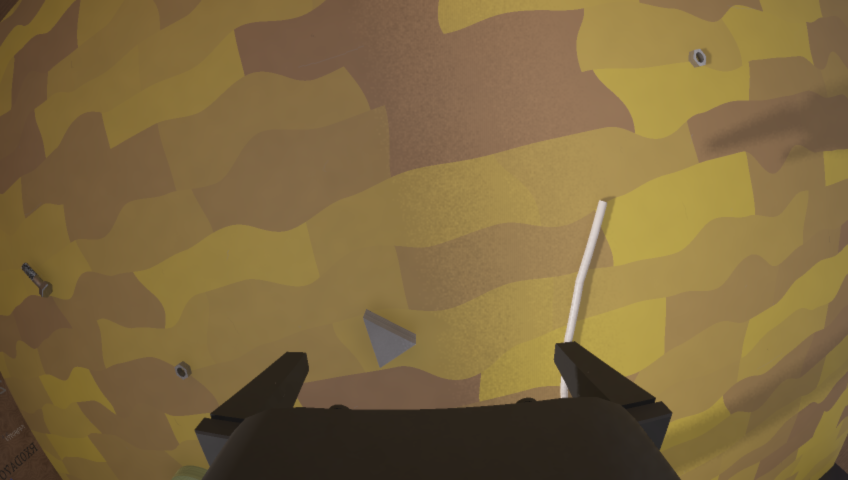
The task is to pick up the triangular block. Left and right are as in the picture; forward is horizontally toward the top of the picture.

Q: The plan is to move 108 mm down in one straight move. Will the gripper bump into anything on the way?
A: No.
